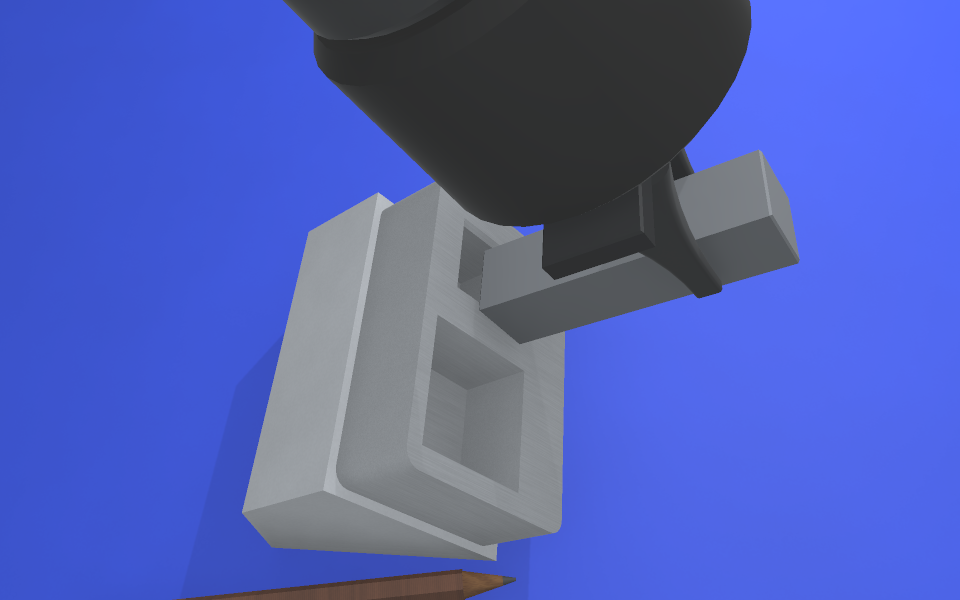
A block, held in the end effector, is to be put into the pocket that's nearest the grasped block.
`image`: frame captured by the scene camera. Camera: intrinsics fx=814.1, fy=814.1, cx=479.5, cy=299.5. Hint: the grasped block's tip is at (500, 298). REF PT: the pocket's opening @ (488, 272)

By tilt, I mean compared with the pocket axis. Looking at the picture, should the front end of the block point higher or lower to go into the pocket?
lower
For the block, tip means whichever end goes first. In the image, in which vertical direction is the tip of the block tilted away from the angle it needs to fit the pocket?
Up
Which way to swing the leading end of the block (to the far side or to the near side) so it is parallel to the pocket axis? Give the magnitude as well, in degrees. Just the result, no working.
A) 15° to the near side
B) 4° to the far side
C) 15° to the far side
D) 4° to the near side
B
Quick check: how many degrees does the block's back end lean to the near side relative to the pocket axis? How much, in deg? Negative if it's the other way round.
-4
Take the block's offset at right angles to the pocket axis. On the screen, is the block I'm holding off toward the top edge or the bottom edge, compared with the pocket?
bottom
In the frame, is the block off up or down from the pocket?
down
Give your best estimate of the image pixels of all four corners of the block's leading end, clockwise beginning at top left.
(483, 254), (520, 287), (517, 342), (479, 310)
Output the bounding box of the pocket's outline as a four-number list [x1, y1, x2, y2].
[461, 224, 513, 319]
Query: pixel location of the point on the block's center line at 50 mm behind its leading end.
(646, 250)
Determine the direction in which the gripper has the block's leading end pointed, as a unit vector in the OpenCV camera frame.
[-0.82, 0.27, 0.51]
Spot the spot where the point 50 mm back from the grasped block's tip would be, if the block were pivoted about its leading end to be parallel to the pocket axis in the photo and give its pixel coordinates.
(637, 242)
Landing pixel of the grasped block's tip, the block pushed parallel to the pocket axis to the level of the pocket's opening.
(497, 299)
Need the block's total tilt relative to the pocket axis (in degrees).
6°
